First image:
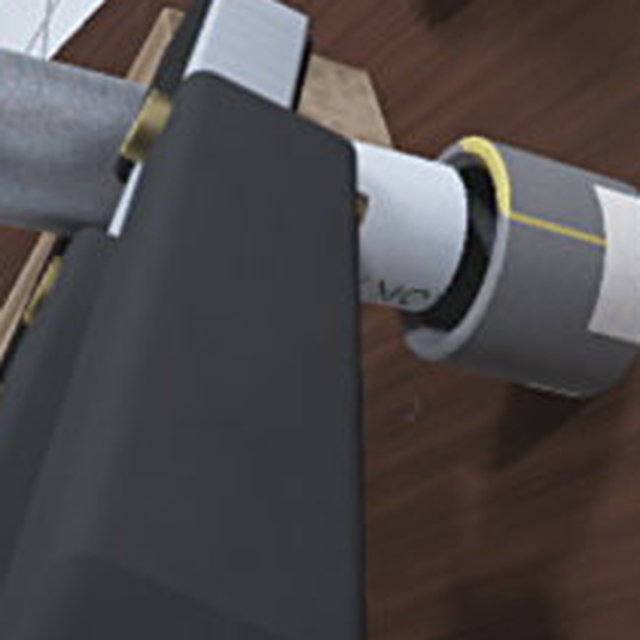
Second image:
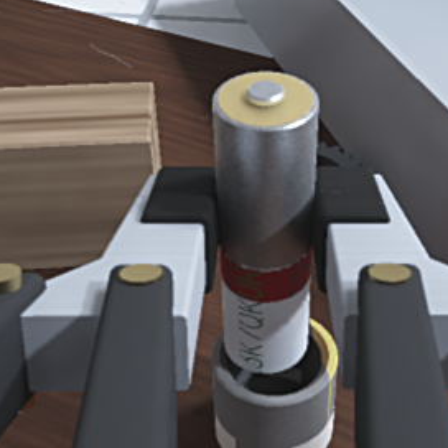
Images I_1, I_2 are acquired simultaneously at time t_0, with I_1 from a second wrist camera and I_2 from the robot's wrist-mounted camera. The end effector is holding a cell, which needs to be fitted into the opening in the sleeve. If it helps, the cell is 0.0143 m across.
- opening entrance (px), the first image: (446, 244)

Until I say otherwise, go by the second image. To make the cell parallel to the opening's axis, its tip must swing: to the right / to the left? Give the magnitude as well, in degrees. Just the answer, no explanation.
0.0°
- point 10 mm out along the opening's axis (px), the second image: (274, 311)
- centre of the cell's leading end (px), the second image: (265, 341)
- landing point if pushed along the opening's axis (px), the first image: (434, 238)

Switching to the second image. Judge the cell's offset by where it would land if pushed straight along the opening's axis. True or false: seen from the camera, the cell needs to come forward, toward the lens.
True

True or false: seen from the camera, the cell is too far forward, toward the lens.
False
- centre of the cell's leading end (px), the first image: (430, 237)
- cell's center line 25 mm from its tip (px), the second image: (265, 234)
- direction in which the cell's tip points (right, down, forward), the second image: [-0.01, 0.77, 0.64]
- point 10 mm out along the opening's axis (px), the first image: (360, 220)

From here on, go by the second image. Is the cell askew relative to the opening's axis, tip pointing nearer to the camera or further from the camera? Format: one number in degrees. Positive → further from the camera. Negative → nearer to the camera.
2.8

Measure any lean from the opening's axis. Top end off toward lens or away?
toward
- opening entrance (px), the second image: (274, 353)
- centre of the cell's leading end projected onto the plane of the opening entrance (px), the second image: (265, 343)
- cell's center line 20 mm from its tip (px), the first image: (256, 195)
